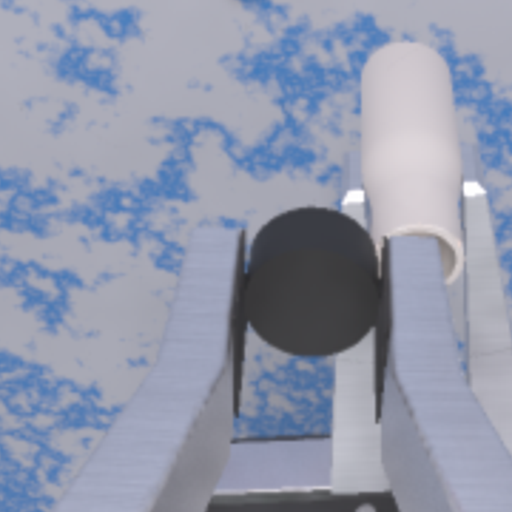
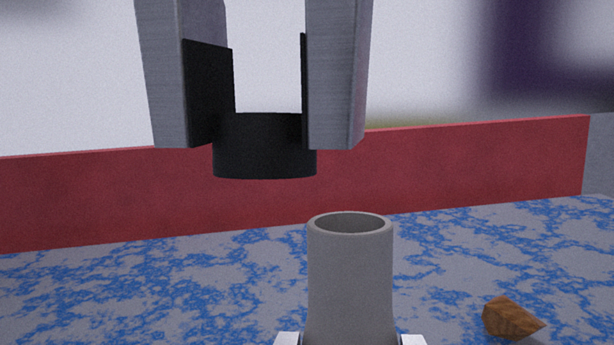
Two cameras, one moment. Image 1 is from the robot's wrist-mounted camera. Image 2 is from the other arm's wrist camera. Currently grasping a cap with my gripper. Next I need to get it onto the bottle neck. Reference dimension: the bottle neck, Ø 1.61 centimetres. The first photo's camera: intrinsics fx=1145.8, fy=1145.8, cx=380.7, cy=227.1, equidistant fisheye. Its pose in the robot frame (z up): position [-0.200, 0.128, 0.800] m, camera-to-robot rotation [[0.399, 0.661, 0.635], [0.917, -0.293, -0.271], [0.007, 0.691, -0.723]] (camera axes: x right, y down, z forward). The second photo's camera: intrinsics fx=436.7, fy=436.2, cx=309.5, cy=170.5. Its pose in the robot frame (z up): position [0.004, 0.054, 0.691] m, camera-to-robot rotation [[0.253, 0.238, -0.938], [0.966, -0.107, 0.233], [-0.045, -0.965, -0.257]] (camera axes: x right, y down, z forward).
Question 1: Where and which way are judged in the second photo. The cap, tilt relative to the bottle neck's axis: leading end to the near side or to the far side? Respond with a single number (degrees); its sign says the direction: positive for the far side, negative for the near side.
-5
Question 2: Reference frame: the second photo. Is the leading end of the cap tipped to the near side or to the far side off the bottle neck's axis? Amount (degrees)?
near side, 5°
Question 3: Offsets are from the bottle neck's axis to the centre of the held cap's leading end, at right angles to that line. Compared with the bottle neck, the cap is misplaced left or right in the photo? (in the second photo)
Left
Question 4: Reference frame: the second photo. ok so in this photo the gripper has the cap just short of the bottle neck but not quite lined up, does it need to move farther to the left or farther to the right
farther to the right
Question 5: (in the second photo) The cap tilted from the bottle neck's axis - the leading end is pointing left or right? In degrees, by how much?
left, 1°
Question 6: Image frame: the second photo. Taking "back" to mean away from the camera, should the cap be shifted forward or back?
forward
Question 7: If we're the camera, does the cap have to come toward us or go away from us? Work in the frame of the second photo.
toward us
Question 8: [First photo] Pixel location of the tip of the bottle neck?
(418, 261)
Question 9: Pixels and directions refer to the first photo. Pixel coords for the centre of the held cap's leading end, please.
(313, 260)
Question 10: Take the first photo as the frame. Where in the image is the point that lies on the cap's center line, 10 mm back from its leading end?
(311, 296)
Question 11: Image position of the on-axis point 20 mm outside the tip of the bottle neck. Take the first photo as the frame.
(423, 342)
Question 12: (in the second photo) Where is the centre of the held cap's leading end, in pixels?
(265, 174)
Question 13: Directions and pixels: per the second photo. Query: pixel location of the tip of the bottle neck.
(349, 222)
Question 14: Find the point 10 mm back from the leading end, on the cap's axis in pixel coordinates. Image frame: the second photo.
(265, 125)
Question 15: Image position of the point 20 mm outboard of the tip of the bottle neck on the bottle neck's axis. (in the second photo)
(349, 113)
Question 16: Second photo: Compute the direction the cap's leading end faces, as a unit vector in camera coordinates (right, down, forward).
[0.00, 1.00, 0.08]
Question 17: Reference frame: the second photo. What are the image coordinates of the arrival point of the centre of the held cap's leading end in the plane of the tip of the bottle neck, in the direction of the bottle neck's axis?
(266, 210)
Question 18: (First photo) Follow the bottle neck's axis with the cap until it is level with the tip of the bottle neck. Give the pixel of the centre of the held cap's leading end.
(314, 231)
